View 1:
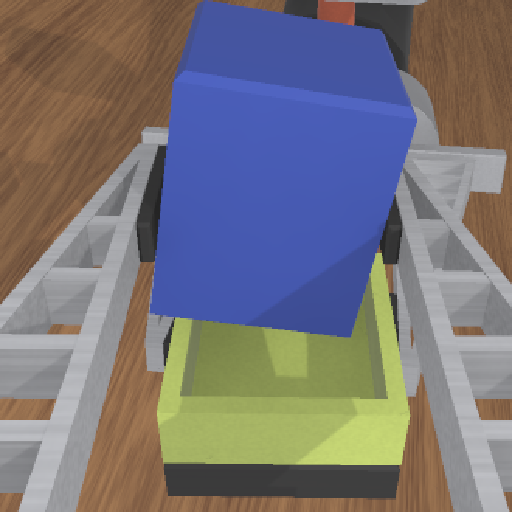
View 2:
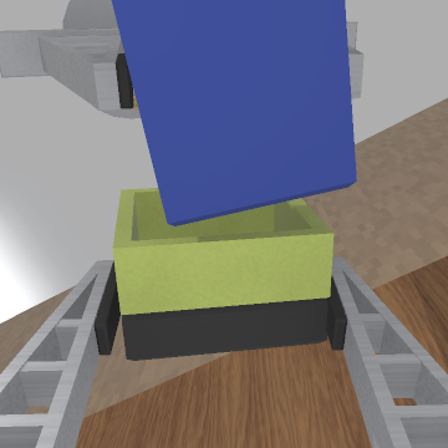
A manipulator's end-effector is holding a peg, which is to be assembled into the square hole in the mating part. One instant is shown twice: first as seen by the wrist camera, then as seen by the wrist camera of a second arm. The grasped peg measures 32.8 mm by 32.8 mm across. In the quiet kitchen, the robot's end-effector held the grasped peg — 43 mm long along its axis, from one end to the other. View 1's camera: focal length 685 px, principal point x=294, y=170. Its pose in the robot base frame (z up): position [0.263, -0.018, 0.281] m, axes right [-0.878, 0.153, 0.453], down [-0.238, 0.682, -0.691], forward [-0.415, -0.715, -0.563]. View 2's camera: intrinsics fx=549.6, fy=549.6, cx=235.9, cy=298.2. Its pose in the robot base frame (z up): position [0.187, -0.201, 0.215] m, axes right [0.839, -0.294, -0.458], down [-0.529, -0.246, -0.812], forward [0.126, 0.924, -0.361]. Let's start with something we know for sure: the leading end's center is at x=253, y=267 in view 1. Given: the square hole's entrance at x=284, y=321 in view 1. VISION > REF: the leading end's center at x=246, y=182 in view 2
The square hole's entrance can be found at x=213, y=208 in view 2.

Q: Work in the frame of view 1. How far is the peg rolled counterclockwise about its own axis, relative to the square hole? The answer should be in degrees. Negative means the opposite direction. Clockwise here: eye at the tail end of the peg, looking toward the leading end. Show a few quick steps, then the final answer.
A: Across its leading end, its midline runs from x=170, y=256 to x=334, y=277
Matched to the square hole, that would run from x=170, y=255 to x=334, y=278
So it's rolled about 1° counterclockwise
So: +1
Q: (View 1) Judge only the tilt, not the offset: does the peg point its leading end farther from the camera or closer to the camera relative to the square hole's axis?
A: Closer
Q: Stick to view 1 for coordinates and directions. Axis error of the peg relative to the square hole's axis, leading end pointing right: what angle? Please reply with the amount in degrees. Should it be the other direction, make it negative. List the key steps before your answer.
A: Leading end at x=253, y=267
30 mm back along its center line: x=281, y=123
If it were straight, that would be at x=251, y=123
The difference has a component of 29.8 px right
At about 6.24 px/mm, that's 29.8 / 6.24 = 4.8 mm
Its tail end leans asin(4.8 / 30) = 9° that way, so its leading end points left
So: -9
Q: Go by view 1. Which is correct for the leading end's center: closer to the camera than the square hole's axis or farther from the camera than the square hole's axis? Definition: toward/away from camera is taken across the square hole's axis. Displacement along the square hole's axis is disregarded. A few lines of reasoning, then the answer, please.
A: View 1: leading end at x=253, y=267, square hole at x=284, y=321
View 2: leading end at x=246, y=182, square hole at x=213, y=208
Let g be the gap along the axis, d the offset away from view 1's camera, and s the offset to the right in view 1
s ≈ -5.7 mm
In view 1 it looks 9.6 mm out along the axis: 0.7 g + 0.71 d + 0.02 s = 9.6
In view 2 it looks 4.9 mm out along the axis: 0.96 g - 0.29 d - 0.04 s = 4.9
Solving: g = 6.9 mm, d = 6.8 mm
So: Farther
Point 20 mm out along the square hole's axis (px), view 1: x=286, y=234
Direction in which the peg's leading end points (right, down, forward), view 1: [-0.18, 0.84, 0.50]
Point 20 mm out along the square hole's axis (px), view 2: x=209, y=108
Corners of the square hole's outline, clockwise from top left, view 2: x=134, y=192, x=274, y=184, x=312, y=228, x=131, y=241
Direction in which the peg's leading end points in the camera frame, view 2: [0.17, 0.86, 0.49]
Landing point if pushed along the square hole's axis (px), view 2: x=246, y=216
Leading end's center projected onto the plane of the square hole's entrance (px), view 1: x=253, y=295
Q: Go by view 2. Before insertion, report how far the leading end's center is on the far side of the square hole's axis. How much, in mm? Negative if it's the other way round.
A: -5.9
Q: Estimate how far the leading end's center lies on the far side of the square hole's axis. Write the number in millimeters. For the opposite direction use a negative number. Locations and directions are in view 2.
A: -5.9
